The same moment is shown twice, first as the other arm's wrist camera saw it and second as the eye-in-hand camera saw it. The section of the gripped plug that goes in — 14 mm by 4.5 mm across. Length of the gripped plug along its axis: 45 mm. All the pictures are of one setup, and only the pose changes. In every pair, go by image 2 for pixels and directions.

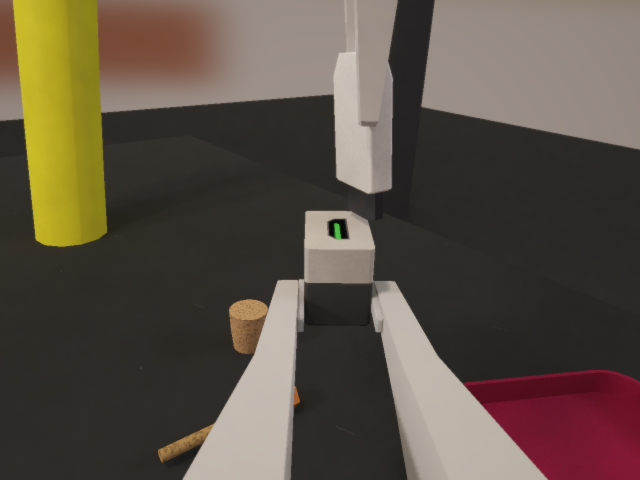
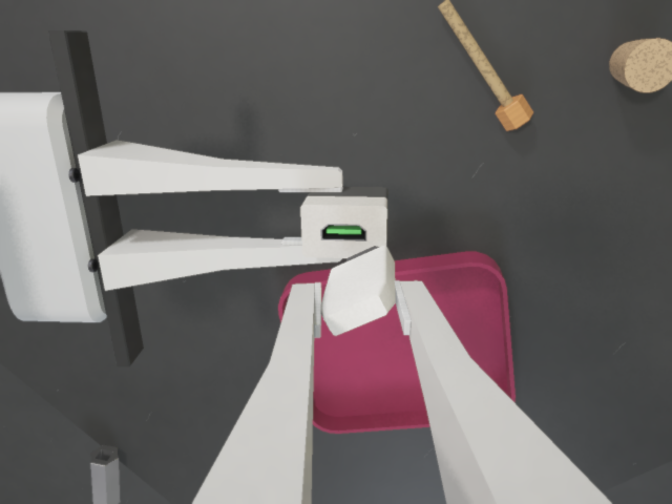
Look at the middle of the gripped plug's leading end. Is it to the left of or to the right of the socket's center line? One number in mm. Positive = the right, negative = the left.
8.4

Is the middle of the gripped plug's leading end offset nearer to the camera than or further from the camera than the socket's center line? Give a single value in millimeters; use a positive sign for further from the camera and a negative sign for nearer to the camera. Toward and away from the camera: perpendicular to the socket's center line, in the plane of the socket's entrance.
6.3
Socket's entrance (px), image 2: (343,232)
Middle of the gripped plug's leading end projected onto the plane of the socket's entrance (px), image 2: (364,254)
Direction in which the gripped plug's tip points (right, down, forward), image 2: [0.10, -0.32, 0.94]

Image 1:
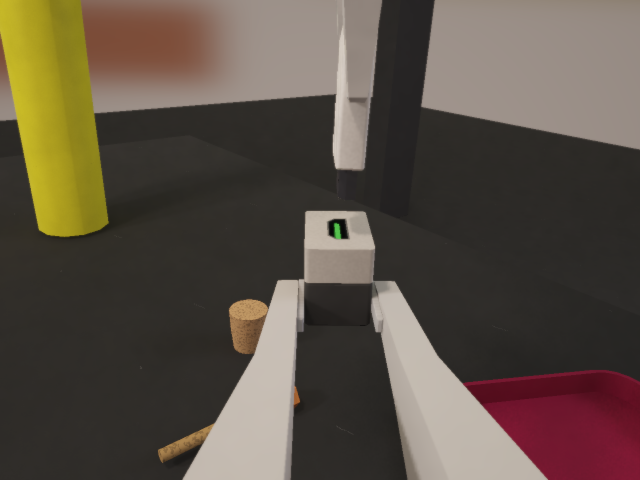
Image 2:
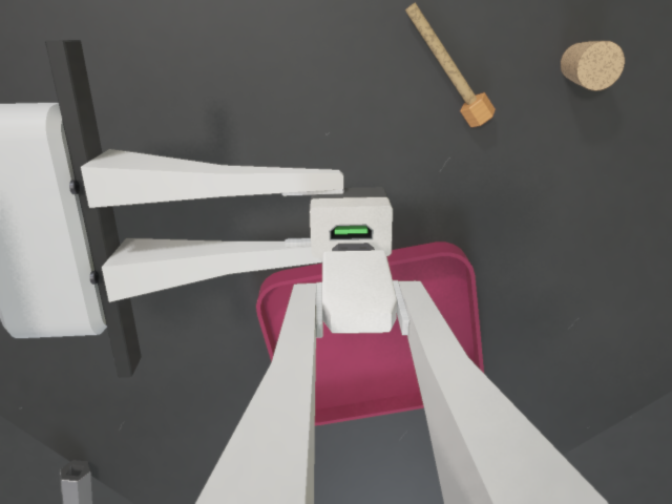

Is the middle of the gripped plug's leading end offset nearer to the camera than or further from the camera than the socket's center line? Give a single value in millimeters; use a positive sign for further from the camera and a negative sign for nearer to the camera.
1.7
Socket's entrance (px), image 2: (351,232)
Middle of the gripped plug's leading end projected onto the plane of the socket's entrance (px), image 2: (351,236)
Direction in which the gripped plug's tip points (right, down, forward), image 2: [-0.02, -0.42, 0.91]
